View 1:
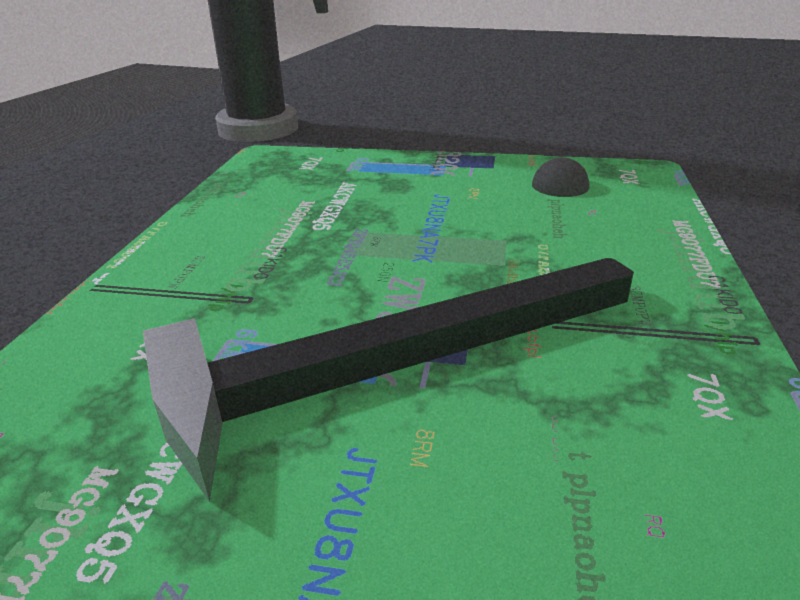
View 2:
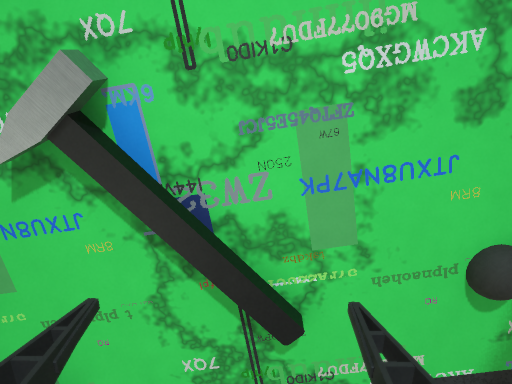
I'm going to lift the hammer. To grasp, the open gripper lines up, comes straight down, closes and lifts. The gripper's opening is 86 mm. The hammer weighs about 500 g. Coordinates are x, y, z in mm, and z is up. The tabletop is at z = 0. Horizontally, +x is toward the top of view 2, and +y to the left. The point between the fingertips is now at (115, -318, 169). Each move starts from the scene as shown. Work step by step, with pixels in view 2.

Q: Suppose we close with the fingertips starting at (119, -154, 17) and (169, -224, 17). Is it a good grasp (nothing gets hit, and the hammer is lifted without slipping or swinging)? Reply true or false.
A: Open fingertips: (18, 167) and (103, 97)
Their height above the table: 17 mm
Way in: clear.
The fingers overlap it by 3 mm from their tips.
Width at the pads: 23 mm
Once gripped, the pads press on it about 5° from head-on.
Weight: about 500 g
Center of mass: (71, 127), 3 mm horizontally from the middle of where it's gripped
The pads can hold that.
Answer: true

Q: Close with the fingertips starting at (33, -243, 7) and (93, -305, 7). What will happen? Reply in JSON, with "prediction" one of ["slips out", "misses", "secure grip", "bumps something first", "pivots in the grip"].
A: Open fingertips: (154, 264) and (226, 197)
Their height above the table: 7 mm
Way in: clear.
The fingers overlap it by 12 mm from their tips.
Width at the pads: 23 mm
Once gripped, the pads press on it head-on.
Weight: about 500 g
Center of mass: (71, 127), 115 mm horizontally from the middle of where it's gripped
That's more twist than the pads can resist.
Answer: {"prediction": "pivots in the grip"}
